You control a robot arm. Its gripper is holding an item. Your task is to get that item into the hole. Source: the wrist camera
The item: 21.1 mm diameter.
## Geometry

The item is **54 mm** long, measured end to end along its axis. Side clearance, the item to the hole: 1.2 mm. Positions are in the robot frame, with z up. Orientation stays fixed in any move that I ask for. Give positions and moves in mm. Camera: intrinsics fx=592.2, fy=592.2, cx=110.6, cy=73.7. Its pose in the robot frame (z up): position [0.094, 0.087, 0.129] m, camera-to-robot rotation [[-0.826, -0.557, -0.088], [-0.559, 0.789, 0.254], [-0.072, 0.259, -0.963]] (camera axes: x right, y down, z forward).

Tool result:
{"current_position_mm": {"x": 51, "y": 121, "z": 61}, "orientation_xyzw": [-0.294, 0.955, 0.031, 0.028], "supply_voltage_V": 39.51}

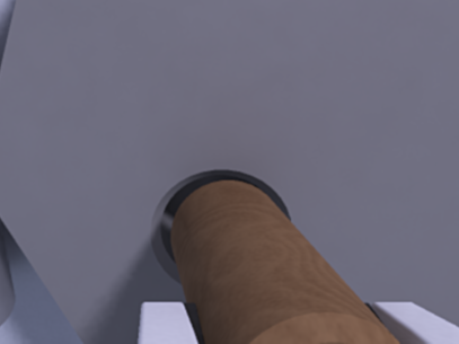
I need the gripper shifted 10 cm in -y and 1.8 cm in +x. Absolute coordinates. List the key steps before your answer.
Now at {"x": 51, "y": 121, "z": 61}
Move by {"x": 18, "y": -100, "z": 0}
x: 51 + 18 = 69
y: 121 - 100 = 21
z: 61 + 0 = 61
So: {"x": 69, "y": 21, "z": 61}
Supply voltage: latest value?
39.51 V
